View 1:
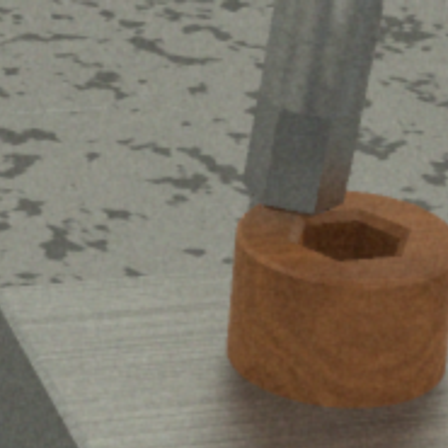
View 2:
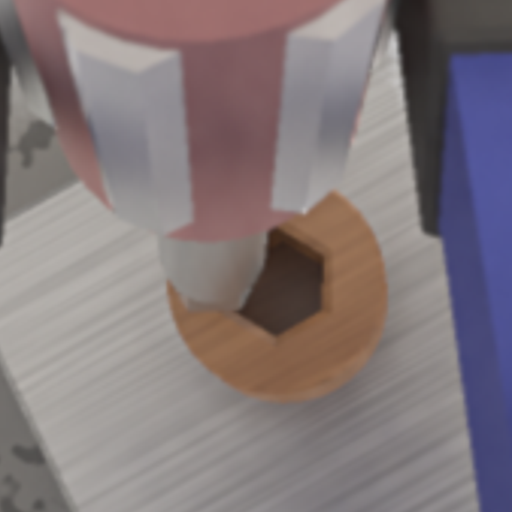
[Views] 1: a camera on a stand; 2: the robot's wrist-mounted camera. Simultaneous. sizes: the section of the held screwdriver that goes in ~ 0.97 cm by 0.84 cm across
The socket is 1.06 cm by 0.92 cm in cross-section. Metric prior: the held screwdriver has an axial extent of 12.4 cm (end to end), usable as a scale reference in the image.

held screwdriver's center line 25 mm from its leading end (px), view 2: (210, 218)
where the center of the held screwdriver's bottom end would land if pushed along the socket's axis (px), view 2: (214, 270)
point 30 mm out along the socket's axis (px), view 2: (252, 239)

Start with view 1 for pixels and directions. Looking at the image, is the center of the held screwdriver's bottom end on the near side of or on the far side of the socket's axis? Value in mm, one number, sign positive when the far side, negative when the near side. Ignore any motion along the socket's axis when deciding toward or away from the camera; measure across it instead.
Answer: 1.6

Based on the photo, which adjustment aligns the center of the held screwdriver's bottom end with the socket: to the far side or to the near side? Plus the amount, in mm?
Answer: near side, 1.6 mm
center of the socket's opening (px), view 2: (275, 280)

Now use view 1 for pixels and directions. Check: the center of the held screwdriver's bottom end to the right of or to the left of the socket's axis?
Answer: left

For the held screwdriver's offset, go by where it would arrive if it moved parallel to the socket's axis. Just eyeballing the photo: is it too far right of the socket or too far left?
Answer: It's too far left.
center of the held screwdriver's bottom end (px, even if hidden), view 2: (212, 267)

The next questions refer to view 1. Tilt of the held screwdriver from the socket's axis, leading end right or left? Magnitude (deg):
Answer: left, 5°

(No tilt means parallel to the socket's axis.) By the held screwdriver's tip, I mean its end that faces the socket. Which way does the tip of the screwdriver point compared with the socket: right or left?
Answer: Left
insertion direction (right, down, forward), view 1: [-0.05, 0.82, 0.57]
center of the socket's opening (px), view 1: (349, 234)
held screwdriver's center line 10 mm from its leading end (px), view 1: (311, 97)
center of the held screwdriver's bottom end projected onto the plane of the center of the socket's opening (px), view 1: (289, 221)

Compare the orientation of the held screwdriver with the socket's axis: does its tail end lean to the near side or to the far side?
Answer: far side

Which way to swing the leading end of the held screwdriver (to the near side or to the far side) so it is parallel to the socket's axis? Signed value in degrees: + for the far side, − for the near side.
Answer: 2
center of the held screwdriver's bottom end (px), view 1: (291, 199)

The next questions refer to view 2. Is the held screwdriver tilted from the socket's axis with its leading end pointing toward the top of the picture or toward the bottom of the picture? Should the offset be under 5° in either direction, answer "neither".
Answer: neither

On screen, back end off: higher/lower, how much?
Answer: Higher, 2°

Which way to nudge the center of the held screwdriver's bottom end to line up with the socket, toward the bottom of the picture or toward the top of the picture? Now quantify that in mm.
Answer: down, 1.1 mm

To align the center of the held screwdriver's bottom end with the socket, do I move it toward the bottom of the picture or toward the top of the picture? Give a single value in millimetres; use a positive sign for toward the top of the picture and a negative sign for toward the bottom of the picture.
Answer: -1.1
